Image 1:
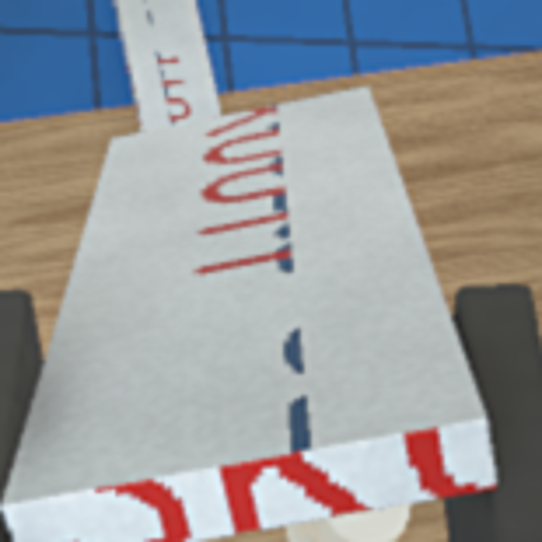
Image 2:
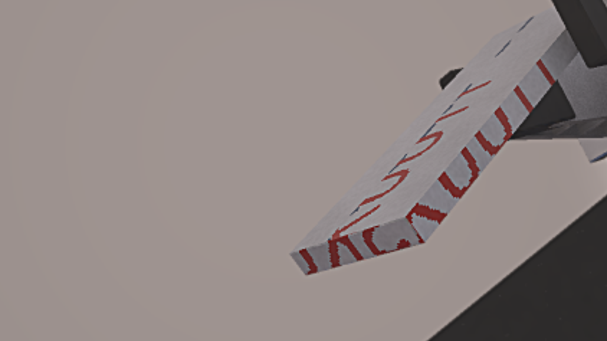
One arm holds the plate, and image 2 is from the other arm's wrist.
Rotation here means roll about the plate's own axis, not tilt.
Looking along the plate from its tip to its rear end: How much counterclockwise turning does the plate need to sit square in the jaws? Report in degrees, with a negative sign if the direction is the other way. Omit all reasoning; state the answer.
11

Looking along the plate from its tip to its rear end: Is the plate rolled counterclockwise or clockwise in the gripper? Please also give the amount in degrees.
11 deg clockwise

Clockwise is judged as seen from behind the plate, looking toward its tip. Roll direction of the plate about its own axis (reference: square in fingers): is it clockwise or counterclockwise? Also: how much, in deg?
11 deg counterclockwise
